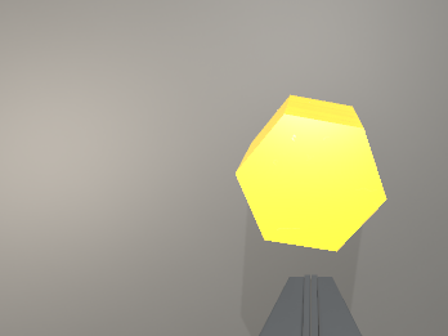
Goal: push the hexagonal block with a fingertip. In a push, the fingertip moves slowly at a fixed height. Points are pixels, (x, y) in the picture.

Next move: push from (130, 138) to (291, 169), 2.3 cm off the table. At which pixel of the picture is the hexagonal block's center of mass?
(311, 168)

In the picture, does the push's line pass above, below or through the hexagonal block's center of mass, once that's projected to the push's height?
Through it

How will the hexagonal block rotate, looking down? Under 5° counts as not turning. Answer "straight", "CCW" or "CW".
straight
